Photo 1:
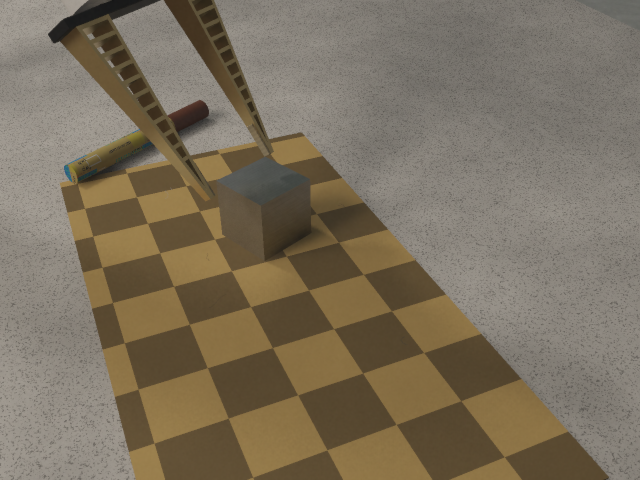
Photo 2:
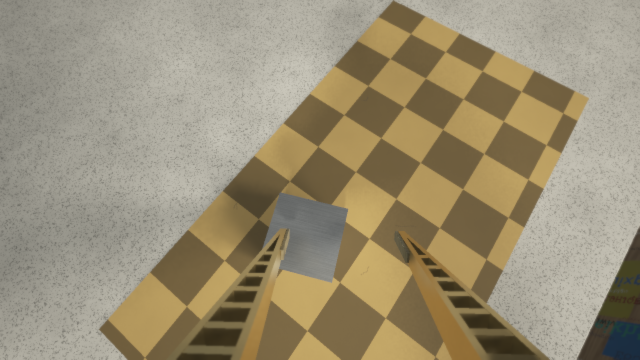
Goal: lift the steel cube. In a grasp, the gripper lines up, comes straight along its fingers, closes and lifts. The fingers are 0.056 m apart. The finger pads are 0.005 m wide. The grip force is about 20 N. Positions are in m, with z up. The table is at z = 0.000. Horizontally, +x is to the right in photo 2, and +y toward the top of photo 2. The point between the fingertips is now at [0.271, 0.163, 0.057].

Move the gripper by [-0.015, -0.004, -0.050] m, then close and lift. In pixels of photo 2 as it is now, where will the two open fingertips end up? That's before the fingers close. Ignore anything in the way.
[276, 249] and [355, 251]

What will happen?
A finger hits the steel cube on the way in.
